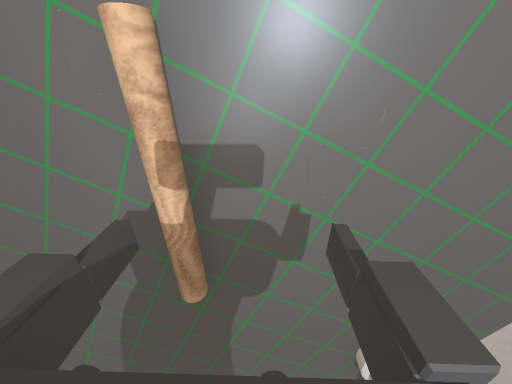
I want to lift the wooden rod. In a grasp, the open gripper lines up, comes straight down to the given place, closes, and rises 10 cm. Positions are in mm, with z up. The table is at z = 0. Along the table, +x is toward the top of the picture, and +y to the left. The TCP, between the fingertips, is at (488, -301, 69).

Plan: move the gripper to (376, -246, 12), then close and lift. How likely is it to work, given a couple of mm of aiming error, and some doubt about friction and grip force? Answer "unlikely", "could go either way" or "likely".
likely

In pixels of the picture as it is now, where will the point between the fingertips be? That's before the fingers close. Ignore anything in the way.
(189, 286)

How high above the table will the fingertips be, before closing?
12 mm

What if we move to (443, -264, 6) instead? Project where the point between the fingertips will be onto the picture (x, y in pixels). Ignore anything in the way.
(201, 229)

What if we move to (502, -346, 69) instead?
(325, 213)

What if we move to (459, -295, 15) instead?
(233, 220)

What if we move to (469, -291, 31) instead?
(225, 222)

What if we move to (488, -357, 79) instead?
(351, 252)

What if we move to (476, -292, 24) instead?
(227, 209)
